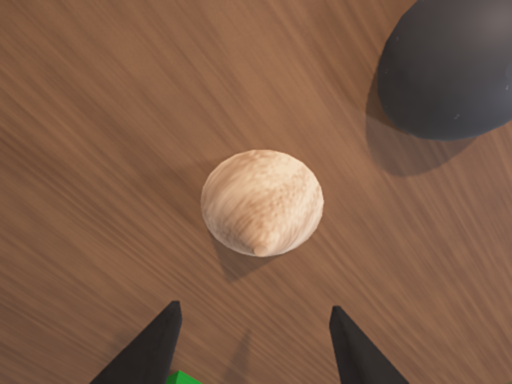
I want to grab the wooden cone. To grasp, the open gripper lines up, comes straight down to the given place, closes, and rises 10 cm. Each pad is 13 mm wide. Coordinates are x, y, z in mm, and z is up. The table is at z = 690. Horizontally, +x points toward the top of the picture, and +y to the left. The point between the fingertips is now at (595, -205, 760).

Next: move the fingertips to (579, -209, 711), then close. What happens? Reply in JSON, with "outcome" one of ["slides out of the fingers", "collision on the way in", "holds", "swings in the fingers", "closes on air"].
{"outcome": "slides out of the fingers"}

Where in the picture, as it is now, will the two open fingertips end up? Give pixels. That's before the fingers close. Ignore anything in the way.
(216, 256) and (314, 259)
